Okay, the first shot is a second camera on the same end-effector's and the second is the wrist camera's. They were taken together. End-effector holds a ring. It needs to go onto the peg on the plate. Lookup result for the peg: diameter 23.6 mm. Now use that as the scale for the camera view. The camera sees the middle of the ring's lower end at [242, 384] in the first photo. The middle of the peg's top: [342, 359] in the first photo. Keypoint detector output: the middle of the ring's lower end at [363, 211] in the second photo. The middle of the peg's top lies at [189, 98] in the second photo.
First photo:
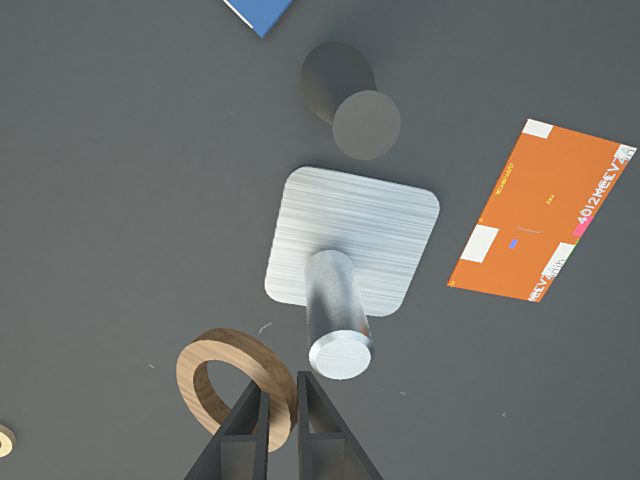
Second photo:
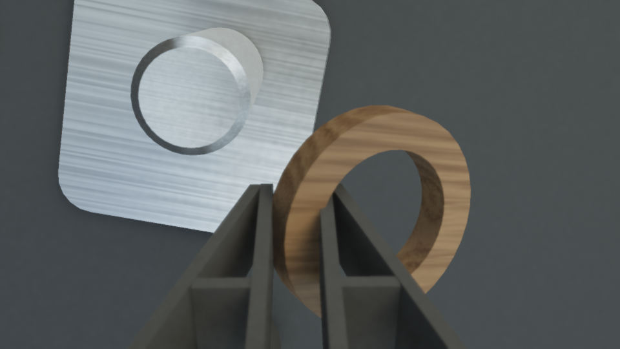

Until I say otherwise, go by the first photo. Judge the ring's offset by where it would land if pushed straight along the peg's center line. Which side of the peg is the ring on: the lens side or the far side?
the lens side
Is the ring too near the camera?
Yes
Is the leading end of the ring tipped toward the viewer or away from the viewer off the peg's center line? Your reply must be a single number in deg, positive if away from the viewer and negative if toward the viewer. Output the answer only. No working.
7
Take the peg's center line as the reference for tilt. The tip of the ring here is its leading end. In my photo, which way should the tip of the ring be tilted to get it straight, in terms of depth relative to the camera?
Toward the camera
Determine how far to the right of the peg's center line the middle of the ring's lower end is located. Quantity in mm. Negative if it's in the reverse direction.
-31
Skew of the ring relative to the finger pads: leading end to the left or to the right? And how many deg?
right, 28°
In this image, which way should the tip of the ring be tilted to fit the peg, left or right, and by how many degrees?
Left, 28 degrees
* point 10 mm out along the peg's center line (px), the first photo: [346, 382]
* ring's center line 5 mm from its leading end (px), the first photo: [232, 396]
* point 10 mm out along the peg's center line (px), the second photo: [180, 105]
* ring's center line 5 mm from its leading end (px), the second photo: [381, 221]
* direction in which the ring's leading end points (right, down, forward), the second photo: [-0.50, -0.30, 0.82]
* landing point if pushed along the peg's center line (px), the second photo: [351, 175]
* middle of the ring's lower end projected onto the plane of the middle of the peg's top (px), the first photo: [249, 326]
